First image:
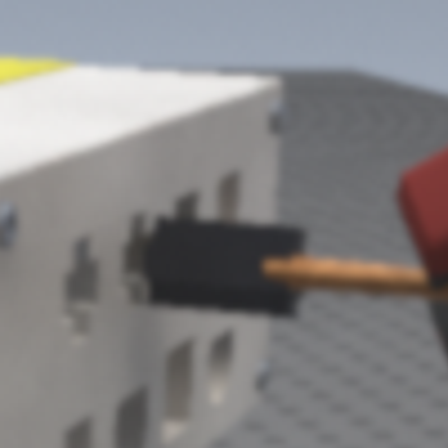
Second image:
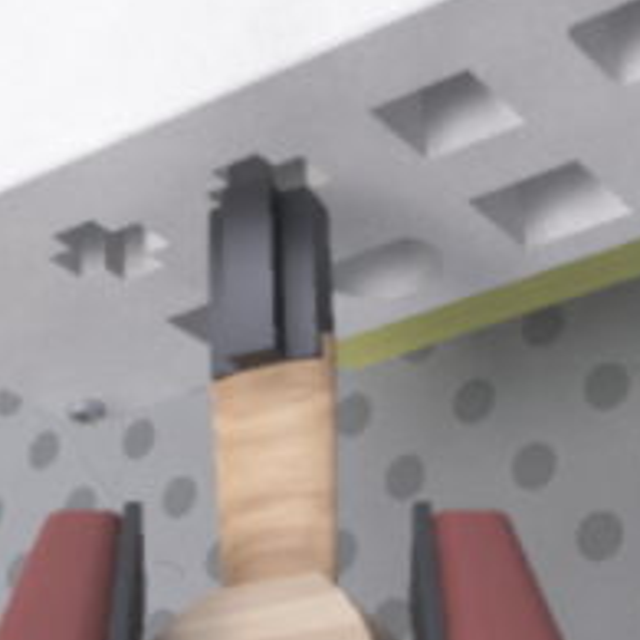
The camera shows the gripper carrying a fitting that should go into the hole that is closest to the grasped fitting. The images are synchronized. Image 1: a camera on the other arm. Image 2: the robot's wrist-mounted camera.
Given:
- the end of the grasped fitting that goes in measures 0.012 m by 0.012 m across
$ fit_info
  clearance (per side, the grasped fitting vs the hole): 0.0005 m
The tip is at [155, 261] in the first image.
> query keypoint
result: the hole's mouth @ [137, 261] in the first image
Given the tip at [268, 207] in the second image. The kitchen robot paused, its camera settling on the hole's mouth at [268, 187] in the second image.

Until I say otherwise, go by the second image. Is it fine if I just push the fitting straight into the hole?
Not yet. Roll the fitting 11.8° counterclockwise, as seen from its rear end. Then guide it straight in.
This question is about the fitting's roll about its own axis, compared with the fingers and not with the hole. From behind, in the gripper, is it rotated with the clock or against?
against
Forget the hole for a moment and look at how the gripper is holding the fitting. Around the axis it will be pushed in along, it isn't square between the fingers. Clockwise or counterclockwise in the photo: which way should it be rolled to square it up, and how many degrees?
clockwise, 23.5 degrees
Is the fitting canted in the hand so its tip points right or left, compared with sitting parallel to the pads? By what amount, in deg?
left, 1.6°
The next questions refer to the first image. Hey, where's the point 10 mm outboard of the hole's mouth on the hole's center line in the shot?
[206, 267]
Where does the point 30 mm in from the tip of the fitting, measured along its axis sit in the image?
[369, 279]
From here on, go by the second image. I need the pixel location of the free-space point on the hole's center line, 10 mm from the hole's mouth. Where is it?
[270, 267]
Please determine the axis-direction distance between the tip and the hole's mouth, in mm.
3 mm
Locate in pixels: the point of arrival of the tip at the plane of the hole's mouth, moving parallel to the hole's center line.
[267, 186]
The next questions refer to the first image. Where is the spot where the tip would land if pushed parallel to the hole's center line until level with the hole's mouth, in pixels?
[137, 260]
